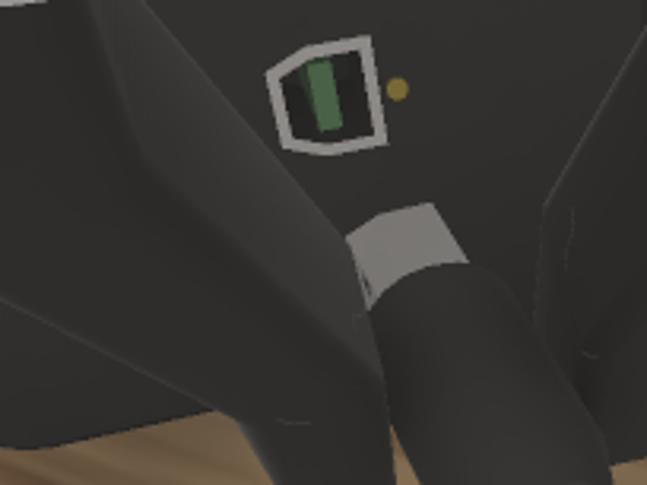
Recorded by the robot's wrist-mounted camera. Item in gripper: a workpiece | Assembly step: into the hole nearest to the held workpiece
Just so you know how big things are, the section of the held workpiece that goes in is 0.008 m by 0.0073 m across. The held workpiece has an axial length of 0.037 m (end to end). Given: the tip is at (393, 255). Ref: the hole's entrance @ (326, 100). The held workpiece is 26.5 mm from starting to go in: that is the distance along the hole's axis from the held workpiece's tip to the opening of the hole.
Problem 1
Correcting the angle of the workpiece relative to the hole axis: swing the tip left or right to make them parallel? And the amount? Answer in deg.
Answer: 4 degrees right

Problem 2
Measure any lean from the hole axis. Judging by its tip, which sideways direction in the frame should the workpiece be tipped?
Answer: Right

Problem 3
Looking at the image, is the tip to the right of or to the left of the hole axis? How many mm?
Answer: 0.4 mm right

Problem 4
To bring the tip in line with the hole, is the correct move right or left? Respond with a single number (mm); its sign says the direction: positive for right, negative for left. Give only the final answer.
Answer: -0.4

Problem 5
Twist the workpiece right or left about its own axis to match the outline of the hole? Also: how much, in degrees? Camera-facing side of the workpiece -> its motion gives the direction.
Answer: 1 degree left

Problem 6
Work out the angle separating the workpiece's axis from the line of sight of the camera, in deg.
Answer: 34

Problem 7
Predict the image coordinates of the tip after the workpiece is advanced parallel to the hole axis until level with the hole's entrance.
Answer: (332, 103)

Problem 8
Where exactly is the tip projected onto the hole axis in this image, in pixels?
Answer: (387, 252)

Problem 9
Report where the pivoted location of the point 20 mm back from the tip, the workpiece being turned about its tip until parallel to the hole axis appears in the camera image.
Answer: (452, 401)
